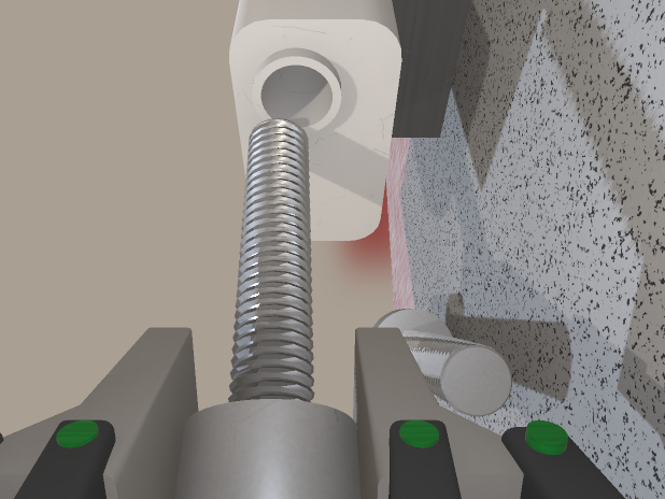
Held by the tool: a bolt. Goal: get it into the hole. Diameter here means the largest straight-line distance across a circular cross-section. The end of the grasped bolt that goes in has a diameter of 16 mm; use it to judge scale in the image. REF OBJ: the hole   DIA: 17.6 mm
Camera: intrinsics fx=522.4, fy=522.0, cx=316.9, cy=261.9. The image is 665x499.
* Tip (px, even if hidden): (278, 140)
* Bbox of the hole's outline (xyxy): [261, 65, 332, 127]
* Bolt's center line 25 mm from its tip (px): (276, 212)
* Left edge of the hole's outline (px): (261, 95)
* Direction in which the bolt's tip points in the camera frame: [-0.03, -0.81, 0.58]
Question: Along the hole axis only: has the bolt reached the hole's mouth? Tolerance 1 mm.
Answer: Yes
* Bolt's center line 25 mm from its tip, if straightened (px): (273, 208)
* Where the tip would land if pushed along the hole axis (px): (278, 139)
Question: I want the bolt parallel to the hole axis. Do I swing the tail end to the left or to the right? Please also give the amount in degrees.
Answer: 2° left
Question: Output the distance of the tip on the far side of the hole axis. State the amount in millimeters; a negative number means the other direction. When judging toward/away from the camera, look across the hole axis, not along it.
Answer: 12.9
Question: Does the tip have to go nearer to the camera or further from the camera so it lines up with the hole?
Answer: Nearer
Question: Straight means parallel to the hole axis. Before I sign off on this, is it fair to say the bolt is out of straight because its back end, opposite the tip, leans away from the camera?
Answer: Yes
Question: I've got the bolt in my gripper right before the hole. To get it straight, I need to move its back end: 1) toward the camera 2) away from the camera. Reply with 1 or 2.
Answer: 1
